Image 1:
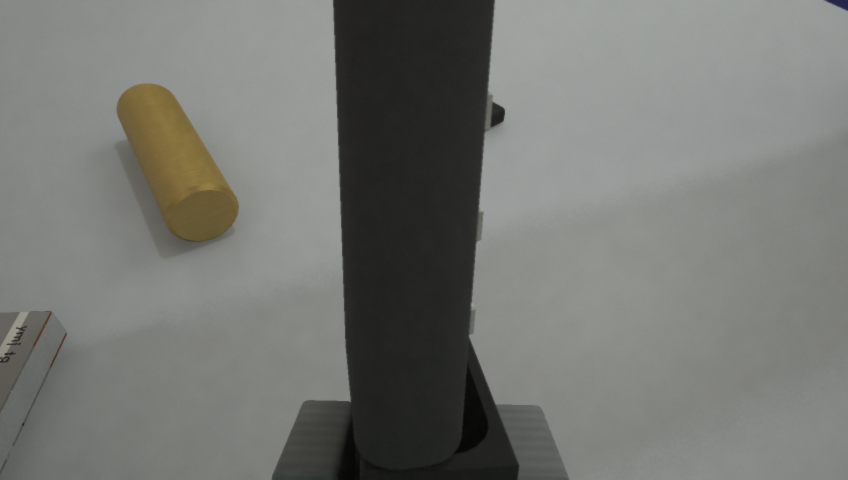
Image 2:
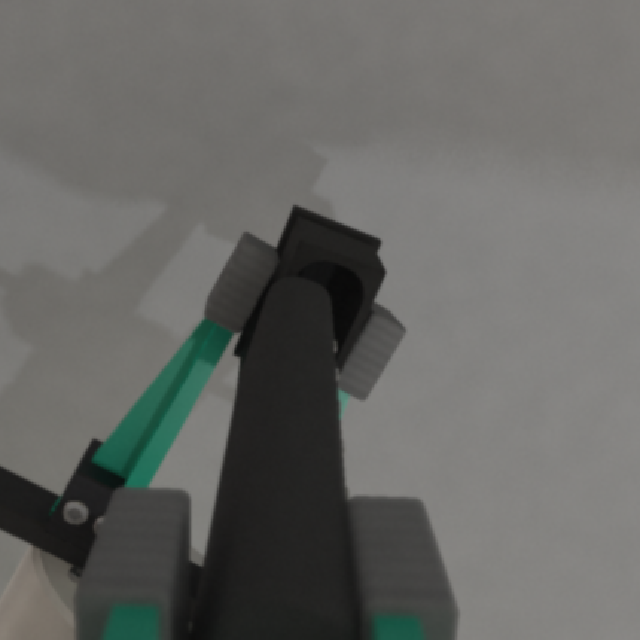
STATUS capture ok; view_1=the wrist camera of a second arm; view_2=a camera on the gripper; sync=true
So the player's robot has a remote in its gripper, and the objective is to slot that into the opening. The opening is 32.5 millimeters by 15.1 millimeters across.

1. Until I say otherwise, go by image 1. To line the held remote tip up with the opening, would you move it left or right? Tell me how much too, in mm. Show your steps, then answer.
Leading end at (396,387), opening at (423,377)
Gap along the axis ≈ 1.1 mm
Pushed straight in, it lands at (396,394)
Its miss has a component of 26.3 px left
Scale that way ≈ 6.75 px/mm
Offset = 26.3 / 6.75 = 3.9 mm
Answer: right, 3.9 mm

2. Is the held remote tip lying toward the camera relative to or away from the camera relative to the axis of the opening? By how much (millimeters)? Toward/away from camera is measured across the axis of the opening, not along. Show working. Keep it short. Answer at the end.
Image 1: leading end at (396,387), opening at (423,377)
Image 2: leading end at (283,344), opening at (309,334)
Let g be the gap along the axis, d the offset away from image 1's camera, and s the offset to the right in image 1
s ≈ -3.9 mm
In image 1 it looks -1.6 mm out along the axis: 0.82 g + 0.57 d + 0.02 s = -1.6
In image 2 it looks 1.4 mm out along the axis: 0.34 g - 0.76 d + 0.55 s = 1.4
Solving: g = 1.1 mm, d = -4.2 mm
Answer: toward, 4.2 mm

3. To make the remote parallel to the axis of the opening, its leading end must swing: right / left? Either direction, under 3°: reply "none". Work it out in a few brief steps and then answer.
Leading end at (396,387)
50 mm back along its center line: (401,8)
If it were straight, that would be at (405,9)
The difference has a component of 3.6 px left
At about 9.25 px/mm, that's 3.6 / 9.25 = 0.4 mm
Its rear end leans asin(0.4 / 50) = 0° that way
Answer: none

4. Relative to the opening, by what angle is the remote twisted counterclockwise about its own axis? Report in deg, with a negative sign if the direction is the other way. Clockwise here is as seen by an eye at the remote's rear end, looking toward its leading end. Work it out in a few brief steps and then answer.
Across its leading end, its midline runs from (356,391) to (436,383)
Matched to the opening, that would run from (356,390) to (436,385)
So it's rolled about 4° counterclockwise
Answer: 4

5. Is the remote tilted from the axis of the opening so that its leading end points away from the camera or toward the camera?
away

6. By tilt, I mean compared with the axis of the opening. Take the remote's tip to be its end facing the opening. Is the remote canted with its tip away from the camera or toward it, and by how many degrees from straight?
Tip away from the camera, 4°

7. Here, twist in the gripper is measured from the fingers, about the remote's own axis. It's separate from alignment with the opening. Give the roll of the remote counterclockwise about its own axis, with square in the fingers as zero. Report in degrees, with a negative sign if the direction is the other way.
-16
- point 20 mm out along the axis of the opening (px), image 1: (428,255)
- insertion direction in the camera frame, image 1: [-0.04, 0.94, 0.35]
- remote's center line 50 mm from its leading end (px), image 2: (273,477)
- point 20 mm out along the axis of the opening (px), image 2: (313,370)
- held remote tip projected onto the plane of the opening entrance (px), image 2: (283,342)

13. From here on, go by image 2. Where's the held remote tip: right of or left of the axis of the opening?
left

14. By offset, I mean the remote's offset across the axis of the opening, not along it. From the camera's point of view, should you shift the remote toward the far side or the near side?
The near side

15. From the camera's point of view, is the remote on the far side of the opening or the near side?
The far side
